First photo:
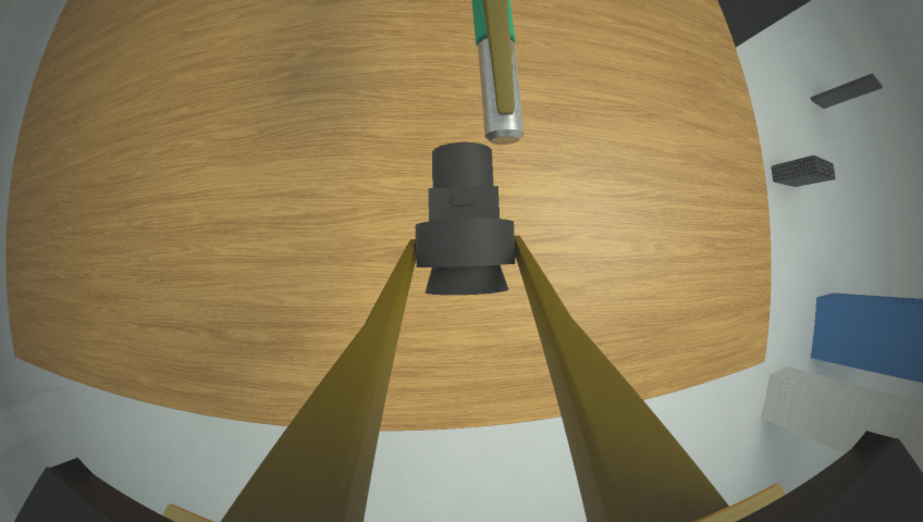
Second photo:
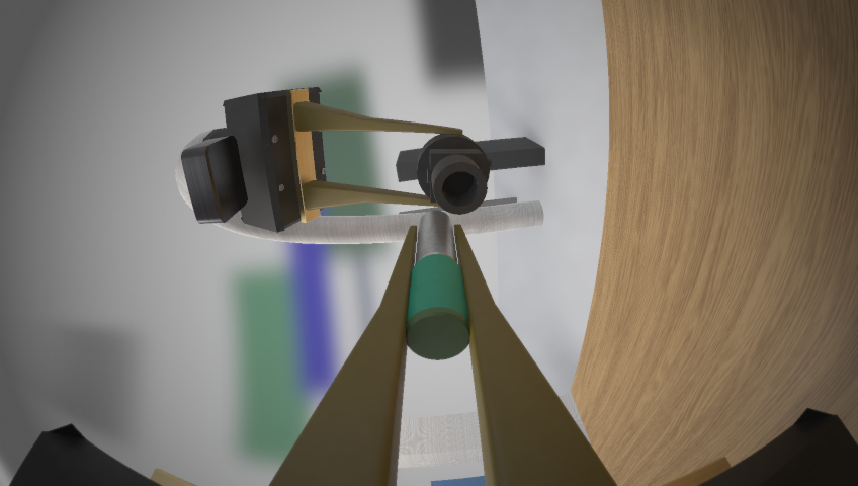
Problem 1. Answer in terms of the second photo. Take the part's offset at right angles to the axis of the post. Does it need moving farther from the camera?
Yes.
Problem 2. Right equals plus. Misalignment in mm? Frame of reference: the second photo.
12.9 mm
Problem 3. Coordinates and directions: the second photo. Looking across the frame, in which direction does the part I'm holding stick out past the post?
To the right.
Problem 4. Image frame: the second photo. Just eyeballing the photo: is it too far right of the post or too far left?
It's too far right.
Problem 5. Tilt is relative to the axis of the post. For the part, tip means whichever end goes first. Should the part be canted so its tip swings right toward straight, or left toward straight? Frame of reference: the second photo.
Left
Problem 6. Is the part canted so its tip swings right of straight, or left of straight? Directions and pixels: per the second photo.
Right
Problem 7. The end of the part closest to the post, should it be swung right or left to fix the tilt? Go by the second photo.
It should be swung left.
